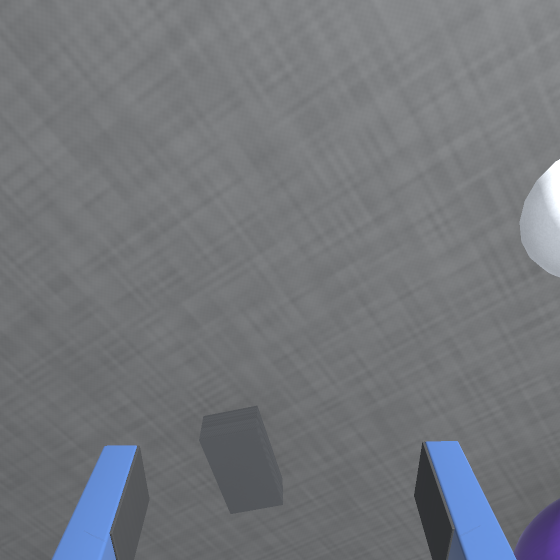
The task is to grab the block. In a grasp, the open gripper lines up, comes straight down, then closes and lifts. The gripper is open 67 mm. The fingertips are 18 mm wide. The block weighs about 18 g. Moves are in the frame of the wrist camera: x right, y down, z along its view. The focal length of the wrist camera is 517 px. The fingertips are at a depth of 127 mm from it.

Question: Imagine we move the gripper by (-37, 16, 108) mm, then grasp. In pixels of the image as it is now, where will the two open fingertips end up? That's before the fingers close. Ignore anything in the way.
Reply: (125, 418) and (272, 416)

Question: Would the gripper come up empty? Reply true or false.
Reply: true

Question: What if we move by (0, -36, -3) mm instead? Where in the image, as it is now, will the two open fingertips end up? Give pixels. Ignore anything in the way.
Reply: (141, 325) and (420, 322)

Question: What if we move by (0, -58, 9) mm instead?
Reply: (154, 239) and (408, 235)

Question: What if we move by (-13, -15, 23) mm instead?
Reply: (119, 392) and (350, 389)
